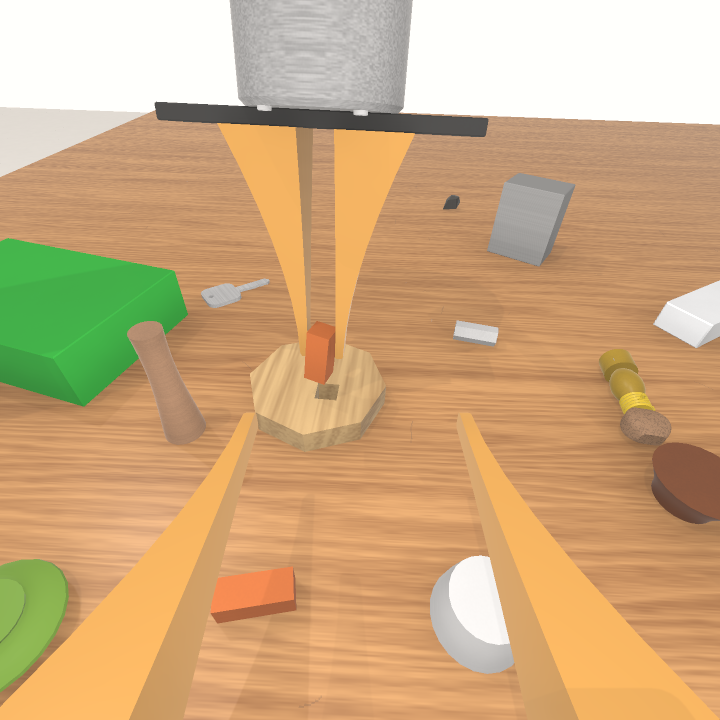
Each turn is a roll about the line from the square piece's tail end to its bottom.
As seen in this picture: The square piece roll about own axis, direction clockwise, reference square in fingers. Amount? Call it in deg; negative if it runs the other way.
15

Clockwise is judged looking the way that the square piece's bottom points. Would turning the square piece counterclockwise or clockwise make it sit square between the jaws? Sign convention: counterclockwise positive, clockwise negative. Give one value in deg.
15

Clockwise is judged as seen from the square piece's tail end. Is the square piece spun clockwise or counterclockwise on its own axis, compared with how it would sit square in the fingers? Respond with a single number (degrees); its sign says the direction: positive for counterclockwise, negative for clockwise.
-15

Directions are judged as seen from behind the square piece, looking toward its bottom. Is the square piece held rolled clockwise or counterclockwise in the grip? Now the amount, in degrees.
Clockwise, 15°
